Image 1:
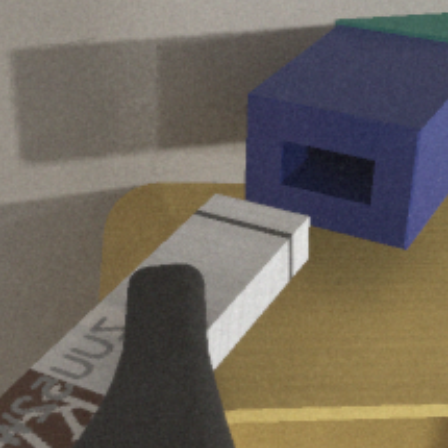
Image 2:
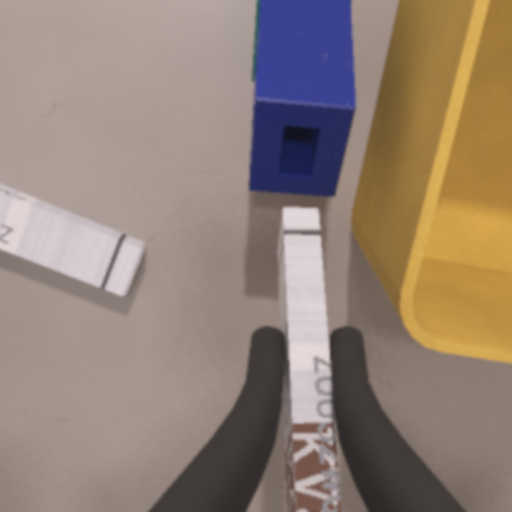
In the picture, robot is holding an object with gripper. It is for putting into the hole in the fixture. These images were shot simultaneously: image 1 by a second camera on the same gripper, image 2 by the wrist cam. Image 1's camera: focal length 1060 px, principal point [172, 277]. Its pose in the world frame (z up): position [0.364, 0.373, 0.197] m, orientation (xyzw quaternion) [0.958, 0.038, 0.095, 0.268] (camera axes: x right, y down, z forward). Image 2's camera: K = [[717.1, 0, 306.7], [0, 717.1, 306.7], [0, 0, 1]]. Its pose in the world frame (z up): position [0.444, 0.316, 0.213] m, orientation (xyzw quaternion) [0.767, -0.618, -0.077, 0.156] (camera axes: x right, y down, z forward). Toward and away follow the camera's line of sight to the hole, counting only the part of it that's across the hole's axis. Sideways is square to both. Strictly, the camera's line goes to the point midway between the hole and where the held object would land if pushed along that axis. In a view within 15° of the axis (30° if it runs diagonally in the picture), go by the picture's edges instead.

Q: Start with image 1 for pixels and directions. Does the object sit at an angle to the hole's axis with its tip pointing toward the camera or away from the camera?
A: Toward
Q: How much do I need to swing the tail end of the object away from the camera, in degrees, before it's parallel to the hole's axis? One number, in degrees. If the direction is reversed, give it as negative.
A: -3
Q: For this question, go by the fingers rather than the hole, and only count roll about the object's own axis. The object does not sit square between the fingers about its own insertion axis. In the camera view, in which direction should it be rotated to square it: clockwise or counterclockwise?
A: Counterclockwise
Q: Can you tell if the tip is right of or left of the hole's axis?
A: Left
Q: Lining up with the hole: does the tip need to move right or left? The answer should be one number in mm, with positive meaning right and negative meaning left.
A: +1.3
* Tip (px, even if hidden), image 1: [263, 223]
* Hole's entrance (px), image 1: [326, 172]
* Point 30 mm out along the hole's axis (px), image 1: [247, 251]
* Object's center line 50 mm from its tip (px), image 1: [80, 416]
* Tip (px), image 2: [297, 228]
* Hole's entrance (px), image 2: [298, 152]
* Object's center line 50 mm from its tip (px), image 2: [309, 444]
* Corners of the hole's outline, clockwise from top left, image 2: [284, 125], [320, 128], [311, 178], [277, 175]
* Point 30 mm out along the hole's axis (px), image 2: [297, 256]
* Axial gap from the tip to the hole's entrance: 21.1 mm
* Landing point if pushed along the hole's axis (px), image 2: [297, 157]
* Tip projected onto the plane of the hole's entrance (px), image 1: [317, 170]
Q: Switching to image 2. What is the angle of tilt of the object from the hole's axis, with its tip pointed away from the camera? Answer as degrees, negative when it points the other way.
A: -1
